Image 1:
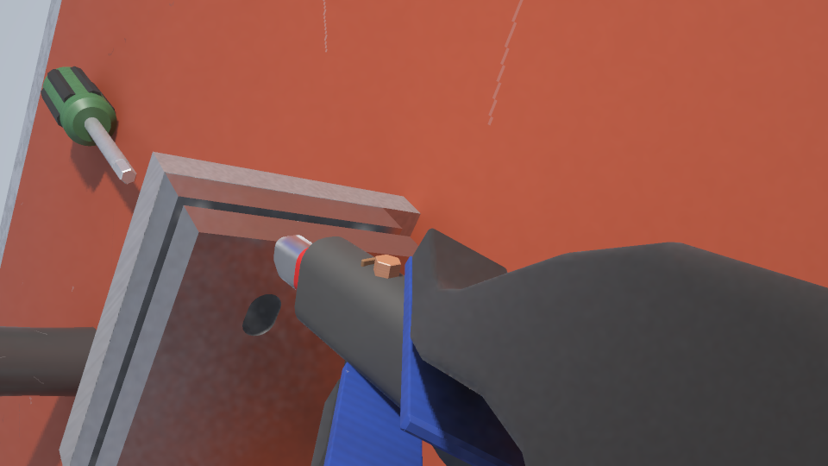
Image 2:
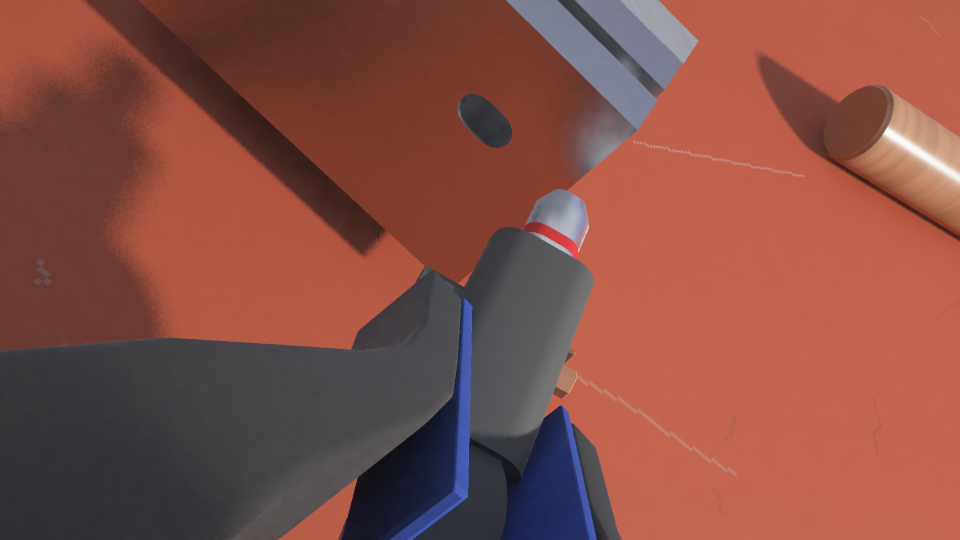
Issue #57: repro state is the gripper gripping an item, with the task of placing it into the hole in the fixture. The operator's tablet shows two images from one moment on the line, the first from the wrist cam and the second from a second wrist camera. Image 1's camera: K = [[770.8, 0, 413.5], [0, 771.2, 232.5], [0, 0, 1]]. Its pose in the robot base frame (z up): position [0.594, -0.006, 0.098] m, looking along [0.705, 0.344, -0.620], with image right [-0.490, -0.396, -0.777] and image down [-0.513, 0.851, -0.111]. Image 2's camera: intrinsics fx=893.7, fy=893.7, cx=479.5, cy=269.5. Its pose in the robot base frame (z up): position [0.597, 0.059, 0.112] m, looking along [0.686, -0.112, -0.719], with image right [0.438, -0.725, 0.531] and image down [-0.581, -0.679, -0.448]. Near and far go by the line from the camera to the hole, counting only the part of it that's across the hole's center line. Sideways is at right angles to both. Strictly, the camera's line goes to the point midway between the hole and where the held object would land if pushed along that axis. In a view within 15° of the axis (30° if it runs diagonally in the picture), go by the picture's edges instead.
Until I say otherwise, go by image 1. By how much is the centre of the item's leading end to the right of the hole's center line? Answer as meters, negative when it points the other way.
0.0080

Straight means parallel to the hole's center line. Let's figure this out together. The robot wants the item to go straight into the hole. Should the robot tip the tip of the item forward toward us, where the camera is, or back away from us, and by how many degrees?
Forward toward us, 2 degrees.

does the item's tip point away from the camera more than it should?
yes

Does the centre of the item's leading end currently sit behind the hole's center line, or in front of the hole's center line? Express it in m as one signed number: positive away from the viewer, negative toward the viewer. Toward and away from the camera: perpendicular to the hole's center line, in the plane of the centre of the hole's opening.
-0.0123

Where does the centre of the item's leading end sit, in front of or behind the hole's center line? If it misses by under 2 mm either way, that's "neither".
In front

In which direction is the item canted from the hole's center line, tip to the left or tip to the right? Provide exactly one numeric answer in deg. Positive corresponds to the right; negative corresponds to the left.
-12

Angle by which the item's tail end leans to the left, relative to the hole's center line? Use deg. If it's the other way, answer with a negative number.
-12

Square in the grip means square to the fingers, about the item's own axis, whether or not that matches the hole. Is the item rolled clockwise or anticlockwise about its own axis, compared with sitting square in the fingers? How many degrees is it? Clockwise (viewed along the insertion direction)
Anticlockwise, 18°

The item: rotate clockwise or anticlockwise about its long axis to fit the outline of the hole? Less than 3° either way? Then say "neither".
Clockwise

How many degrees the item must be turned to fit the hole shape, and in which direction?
10° clockwise

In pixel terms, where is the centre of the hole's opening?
(261, 315)

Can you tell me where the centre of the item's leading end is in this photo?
(282, 250)

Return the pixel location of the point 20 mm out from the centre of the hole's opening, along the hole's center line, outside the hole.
(311, 397)

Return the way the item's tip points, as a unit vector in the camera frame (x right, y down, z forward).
[-0.64, -0.37, 0.67]

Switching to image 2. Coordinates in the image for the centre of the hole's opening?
(484, 121)

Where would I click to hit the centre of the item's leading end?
(568, 201)

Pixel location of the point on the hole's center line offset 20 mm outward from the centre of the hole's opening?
(407, 204)

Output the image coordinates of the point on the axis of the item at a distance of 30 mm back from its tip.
(479, 397)

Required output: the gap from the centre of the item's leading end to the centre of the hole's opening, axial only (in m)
0.0038 m

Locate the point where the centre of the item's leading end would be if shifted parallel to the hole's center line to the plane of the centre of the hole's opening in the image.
(579, 185)

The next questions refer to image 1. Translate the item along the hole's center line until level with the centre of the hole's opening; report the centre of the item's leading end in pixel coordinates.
(273, 237)

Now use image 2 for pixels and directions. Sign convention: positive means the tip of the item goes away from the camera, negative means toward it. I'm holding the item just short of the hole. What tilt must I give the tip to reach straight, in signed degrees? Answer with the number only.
8

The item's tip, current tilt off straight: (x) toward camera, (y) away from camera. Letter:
x

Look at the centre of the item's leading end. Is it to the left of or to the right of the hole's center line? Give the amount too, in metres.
Right, 0.0146 m

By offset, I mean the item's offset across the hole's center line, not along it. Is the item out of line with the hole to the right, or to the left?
right
